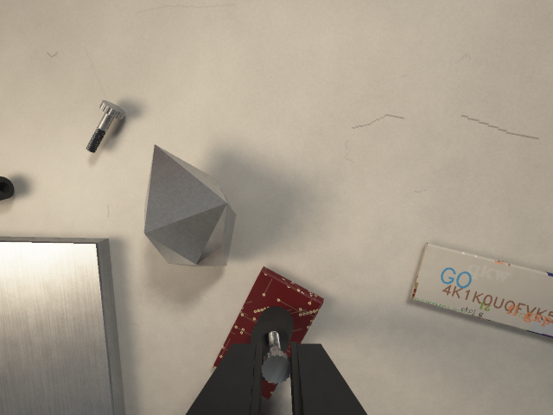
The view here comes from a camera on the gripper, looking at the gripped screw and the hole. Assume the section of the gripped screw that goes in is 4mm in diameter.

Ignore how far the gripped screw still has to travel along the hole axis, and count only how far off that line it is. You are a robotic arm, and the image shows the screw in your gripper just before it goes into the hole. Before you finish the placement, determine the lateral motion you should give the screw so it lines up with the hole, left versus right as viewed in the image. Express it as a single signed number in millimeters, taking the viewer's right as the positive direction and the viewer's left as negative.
-0.8 mm
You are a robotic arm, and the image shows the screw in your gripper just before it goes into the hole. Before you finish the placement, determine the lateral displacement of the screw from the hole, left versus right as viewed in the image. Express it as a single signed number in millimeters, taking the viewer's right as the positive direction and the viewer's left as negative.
+0.8 mm
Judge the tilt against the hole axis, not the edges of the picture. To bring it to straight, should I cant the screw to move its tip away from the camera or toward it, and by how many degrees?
Tip toward the camera, 5°
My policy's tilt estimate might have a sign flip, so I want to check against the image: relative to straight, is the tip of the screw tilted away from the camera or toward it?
The tip is tilted away from the camera.
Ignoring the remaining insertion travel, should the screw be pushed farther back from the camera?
Yes.
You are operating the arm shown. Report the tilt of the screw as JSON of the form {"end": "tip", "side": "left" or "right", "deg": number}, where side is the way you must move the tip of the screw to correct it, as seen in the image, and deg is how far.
{"end": "tip", "side": "right", "deg": 12}
